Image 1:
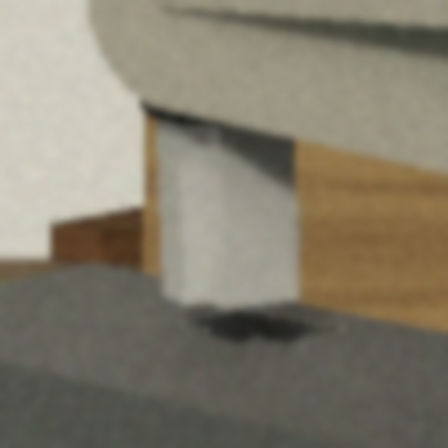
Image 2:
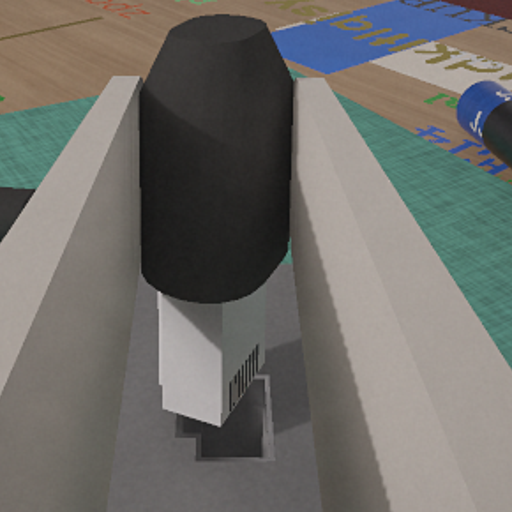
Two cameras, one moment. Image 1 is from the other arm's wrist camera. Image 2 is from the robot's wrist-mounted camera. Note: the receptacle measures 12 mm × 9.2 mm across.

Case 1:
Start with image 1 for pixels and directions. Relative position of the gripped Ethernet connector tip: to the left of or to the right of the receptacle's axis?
Left
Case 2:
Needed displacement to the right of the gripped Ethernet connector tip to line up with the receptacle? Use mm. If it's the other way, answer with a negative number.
+2
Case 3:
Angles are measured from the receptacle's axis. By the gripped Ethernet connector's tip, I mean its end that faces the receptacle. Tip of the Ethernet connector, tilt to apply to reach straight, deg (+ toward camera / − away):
-2°
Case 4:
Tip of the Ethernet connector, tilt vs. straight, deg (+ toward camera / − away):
2°
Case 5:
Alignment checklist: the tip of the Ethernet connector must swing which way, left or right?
left
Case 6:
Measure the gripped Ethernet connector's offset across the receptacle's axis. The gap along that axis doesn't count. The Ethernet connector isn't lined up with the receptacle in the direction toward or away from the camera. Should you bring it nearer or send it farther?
Farther
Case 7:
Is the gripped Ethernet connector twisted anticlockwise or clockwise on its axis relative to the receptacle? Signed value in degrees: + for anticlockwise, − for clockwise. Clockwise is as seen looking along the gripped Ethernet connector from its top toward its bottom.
-25
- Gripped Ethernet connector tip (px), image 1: [235, 295]
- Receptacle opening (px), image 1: [261, 326]
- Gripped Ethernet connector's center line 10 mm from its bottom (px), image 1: [231, 175]
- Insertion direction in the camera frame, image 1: [0.03, 0.92, 0.38]
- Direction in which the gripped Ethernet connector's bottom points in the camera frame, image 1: [0.06, 0.94, 0.35]
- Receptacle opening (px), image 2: [234, 416]
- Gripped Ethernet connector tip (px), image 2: [215, 386]
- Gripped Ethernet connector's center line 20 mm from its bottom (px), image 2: [217, 216]
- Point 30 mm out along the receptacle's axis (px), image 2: [239, 161]
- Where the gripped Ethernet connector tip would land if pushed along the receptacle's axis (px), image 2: [215, 408]
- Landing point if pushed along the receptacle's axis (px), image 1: [235, 328]
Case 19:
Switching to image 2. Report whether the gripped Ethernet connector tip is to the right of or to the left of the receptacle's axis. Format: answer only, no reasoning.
Left
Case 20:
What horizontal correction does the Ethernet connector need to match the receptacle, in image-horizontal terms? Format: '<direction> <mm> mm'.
right 2 mm
